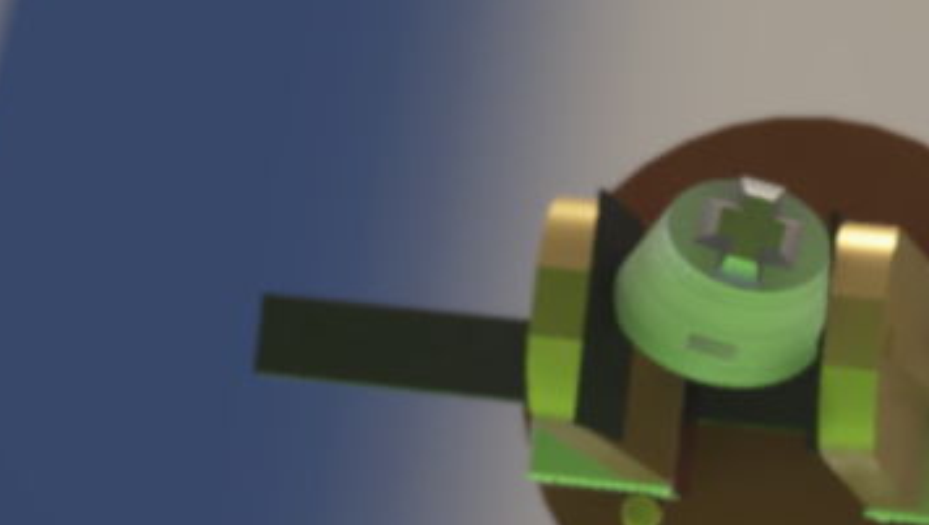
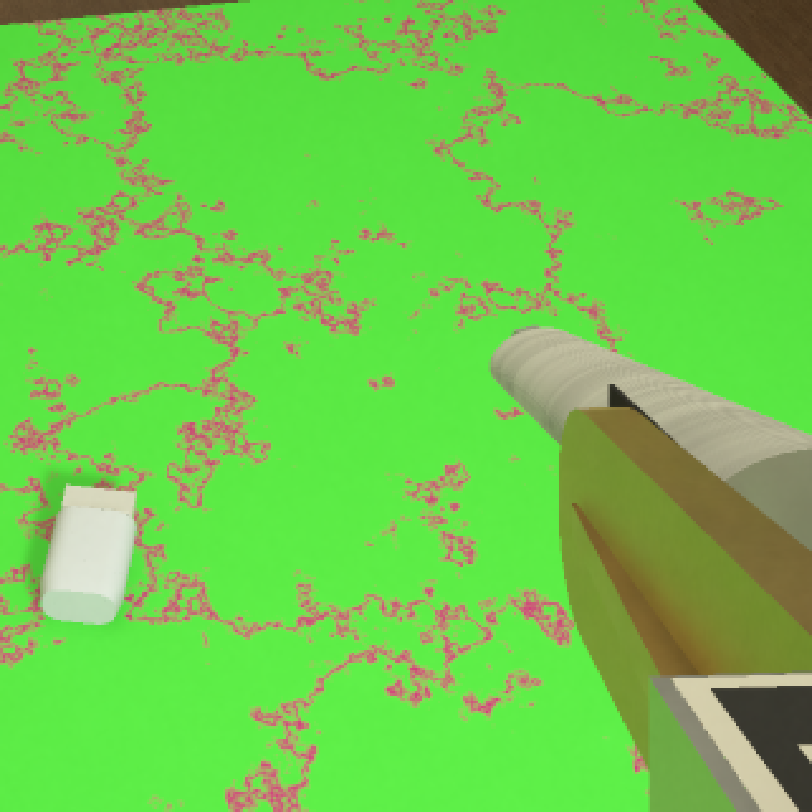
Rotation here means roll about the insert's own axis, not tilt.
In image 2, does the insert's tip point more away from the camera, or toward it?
Away
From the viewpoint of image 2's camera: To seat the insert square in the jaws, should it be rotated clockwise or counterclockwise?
Clockwise
